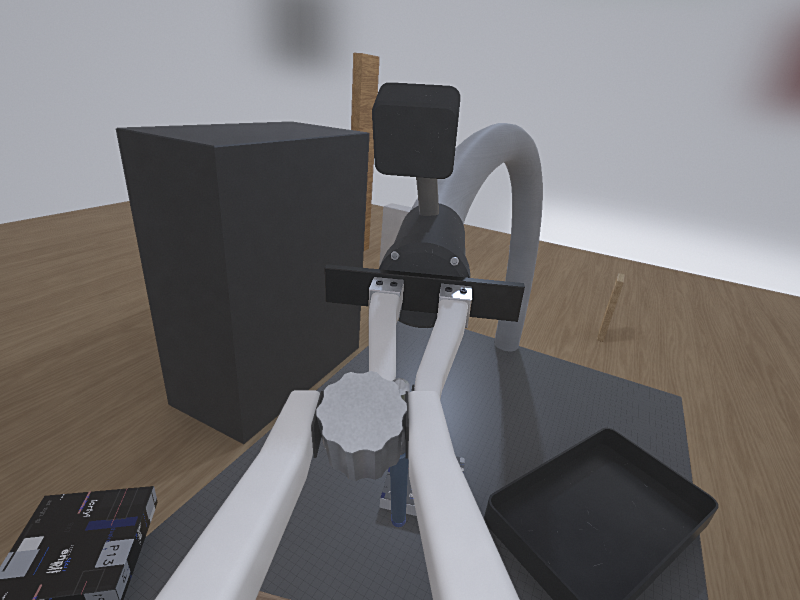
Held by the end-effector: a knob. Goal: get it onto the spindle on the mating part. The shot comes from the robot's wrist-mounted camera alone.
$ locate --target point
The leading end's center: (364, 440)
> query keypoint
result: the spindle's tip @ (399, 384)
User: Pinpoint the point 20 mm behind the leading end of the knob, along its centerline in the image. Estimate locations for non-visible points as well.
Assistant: (362, 411)
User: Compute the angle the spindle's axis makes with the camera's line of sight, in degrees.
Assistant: 32.6°
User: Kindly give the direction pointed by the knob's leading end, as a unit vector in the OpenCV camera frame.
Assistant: [-0.04, 0.66, 0.75]
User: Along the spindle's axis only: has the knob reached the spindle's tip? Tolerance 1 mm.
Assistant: Yes
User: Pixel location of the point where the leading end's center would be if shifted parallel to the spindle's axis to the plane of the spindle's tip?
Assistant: (364, 442)
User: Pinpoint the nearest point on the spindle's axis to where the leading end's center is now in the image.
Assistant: (399, 382)
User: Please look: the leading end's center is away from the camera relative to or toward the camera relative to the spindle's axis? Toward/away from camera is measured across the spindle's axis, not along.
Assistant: Toward
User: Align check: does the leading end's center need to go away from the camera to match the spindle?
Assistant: Yes
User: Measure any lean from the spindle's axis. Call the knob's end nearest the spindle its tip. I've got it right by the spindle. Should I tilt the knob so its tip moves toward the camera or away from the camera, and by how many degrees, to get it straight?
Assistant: Tip toward the camera, 2.7°
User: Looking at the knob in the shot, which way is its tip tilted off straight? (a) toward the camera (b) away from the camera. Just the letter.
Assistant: b
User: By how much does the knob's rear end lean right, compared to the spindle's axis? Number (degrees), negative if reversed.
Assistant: +1.6
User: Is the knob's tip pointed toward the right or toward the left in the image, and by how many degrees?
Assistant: Toward the left, 1.6°
